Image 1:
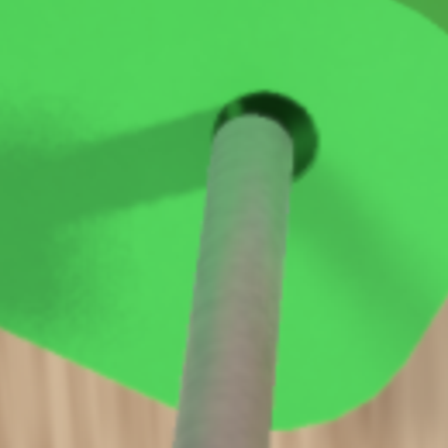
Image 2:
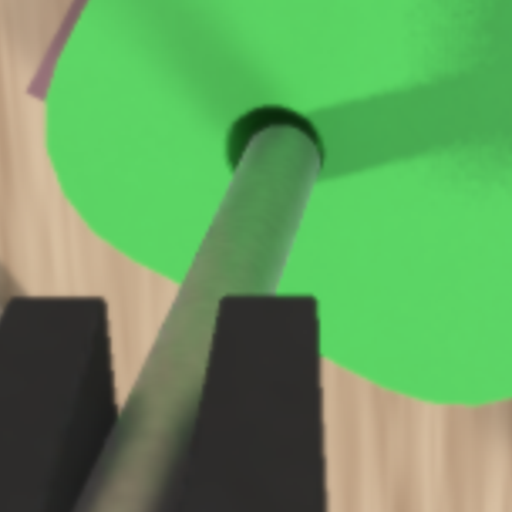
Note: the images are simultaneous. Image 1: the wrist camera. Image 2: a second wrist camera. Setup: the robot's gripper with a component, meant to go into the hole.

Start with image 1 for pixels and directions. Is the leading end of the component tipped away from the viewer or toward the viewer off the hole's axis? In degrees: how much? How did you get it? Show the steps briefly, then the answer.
If it were straight, the component would be seen about 26° from end-on
It's seen about 32° from end-on
Its back end leans 32 - 26 = 6° away from the viewer, so its leading end points toward the viewer
Answer: toward, 6°
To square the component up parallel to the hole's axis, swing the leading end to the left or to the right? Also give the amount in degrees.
right, 3°
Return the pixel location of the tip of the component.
(252, 150)
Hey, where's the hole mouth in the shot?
(266, 139)
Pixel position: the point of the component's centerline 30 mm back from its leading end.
(223, 431)
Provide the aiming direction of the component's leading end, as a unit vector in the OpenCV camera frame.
[-0.02, -0.62, 0.78]
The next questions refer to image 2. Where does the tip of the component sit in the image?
(281, 162)
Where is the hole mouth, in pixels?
(273, 151)
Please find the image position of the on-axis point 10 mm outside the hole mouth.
(260, 208)
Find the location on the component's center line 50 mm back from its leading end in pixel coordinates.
(164, 446)
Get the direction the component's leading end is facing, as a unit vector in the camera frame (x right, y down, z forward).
[0.05, -0.32, 0.95]
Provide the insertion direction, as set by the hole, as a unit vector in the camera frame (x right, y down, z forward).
[0.03, -0.43, 0.90]
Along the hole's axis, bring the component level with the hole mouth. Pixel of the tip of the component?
(284, 152)
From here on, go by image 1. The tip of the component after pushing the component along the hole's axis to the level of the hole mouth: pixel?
(255, 138)
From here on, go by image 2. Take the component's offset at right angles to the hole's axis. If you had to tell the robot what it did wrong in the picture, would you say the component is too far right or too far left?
I'd say it's too far right.
